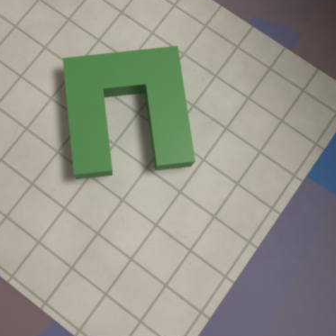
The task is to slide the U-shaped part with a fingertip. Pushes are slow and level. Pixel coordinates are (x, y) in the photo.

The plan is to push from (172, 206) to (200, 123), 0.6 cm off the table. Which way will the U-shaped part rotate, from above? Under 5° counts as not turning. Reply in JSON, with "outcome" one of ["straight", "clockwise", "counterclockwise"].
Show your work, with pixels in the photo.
In the photo, it goes mostly up.
The center of mass is at (126, 106).
The push's line passes right of the center of mass.
Pushing up, right of the center of mass, turns it counterclockwise.
Answer: {"outcome": "counterclockwise"}
